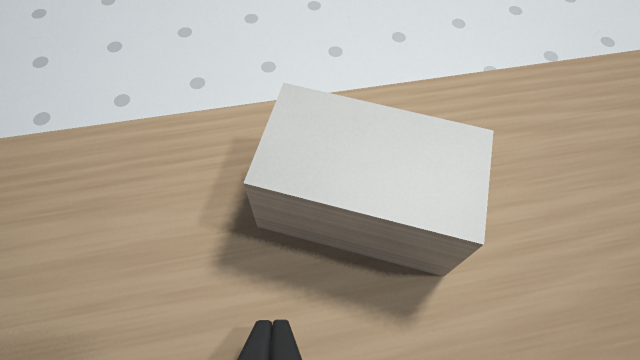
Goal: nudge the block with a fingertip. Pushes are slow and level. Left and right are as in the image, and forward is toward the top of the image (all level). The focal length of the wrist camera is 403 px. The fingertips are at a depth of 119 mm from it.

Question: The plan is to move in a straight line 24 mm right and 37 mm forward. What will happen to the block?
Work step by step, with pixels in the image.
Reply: The push goes from (272, 330) to (349, 213).
In the image, it goes mostly up.
The center of mass is at (366, 182). Projected to the push's height, it's at (363, 191).
The push's line passes through the center of mass.
Pushing up, through the center of mass, slides it with almost no turn.
Answer: It slides along with almost no turn.

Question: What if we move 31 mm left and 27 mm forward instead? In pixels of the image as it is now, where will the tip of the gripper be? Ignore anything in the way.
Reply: (180, 240)

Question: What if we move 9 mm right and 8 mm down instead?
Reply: (304, 333)
